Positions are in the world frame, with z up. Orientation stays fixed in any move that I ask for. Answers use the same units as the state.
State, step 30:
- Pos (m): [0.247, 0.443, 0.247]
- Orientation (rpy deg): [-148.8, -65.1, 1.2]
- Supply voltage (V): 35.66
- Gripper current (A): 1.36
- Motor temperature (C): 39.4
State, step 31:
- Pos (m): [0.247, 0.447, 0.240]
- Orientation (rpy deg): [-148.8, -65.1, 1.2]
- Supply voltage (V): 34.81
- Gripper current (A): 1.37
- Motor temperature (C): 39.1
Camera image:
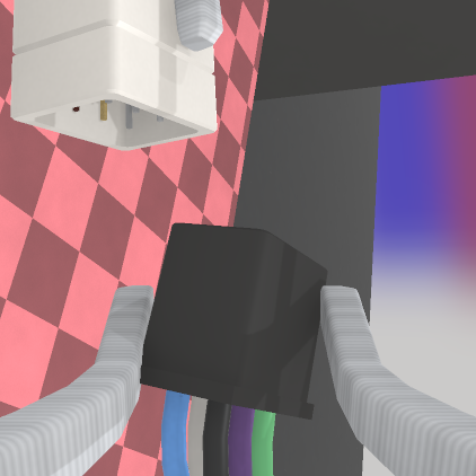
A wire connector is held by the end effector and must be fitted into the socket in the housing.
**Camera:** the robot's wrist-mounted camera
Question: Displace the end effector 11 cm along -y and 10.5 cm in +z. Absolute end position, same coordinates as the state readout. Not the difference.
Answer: [0.247, 0.337, 0.345]
